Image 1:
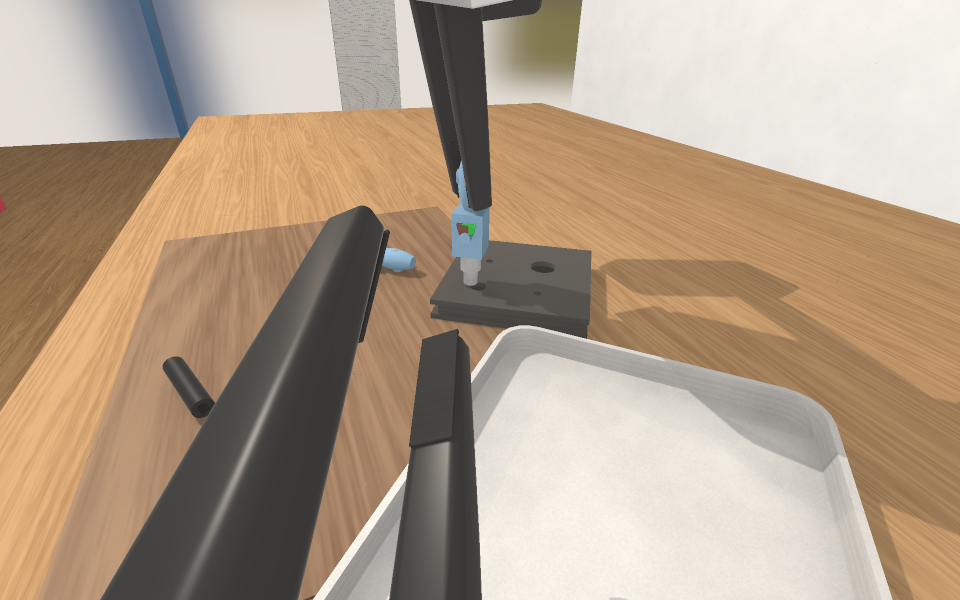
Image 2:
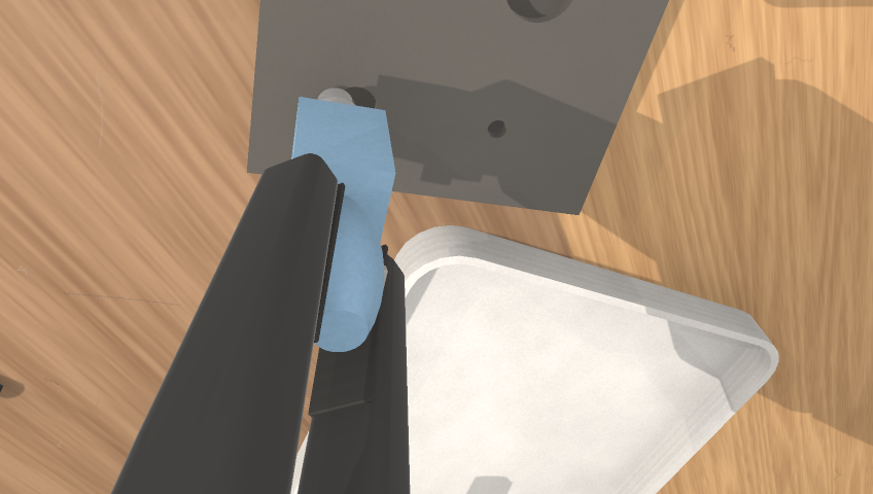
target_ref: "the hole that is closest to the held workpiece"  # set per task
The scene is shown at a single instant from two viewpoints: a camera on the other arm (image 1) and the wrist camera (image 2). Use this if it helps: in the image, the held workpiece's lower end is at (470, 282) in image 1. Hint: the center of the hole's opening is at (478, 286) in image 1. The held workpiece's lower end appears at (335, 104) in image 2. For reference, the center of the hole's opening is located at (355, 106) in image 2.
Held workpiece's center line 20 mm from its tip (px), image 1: (470, 249)
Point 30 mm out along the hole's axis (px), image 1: (479, 235)
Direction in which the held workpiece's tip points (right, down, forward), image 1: [-0.02, 0.86, 0.51]
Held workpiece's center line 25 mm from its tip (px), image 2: (336, 162)
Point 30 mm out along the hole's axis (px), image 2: (361, 177)
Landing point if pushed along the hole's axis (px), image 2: (335, 101)
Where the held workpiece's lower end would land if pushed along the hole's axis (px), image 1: (470, 284)
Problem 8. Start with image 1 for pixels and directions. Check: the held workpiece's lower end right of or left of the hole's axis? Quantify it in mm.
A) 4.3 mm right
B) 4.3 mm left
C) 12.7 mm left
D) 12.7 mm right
B
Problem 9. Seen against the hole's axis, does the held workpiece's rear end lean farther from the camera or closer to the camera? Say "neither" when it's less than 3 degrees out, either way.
neither
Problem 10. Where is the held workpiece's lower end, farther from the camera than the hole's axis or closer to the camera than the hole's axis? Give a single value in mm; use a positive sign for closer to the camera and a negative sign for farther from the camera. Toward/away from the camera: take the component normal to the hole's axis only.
-1.4
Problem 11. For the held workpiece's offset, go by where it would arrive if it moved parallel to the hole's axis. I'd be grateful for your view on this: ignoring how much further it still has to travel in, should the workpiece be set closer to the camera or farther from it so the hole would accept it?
closer
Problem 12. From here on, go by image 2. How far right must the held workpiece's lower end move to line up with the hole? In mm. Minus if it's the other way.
4.3
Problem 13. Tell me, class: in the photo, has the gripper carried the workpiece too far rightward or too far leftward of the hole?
It has carried it too far leftward.
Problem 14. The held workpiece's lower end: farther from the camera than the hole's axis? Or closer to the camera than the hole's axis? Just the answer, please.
Closer
